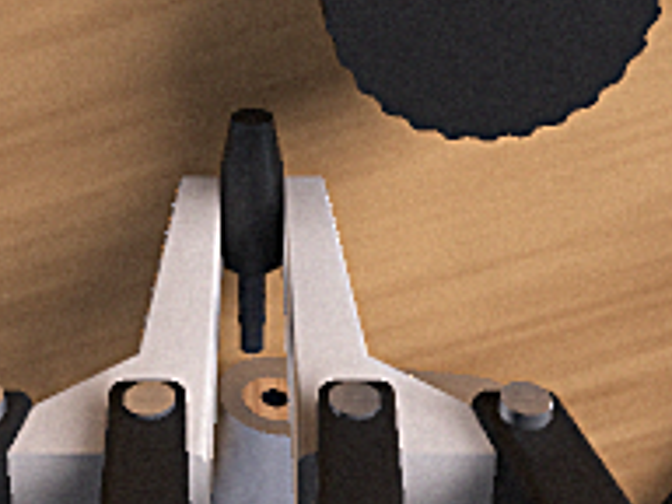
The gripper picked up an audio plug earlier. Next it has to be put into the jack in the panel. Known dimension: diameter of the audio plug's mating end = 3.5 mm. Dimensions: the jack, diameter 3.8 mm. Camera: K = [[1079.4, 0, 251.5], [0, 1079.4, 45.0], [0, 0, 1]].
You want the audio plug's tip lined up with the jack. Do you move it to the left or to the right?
Right
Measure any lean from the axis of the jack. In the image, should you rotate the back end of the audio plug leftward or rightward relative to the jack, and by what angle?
Rightward, 7°
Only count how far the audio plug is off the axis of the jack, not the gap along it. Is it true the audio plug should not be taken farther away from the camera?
Yes
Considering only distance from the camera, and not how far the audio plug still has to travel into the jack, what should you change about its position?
Move it closer to the camera
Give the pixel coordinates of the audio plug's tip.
[252, 348]
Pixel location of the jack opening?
[274, 398]
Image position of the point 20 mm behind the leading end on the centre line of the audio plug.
[252, 218]
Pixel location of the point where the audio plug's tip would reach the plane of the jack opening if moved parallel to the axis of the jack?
[246, 385]
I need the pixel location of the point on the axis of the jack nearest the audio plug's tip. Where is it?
[280, 361]
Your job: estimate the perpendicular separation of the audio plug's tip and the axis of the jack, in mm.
4.4
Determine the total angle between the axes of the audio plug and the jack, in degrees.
7
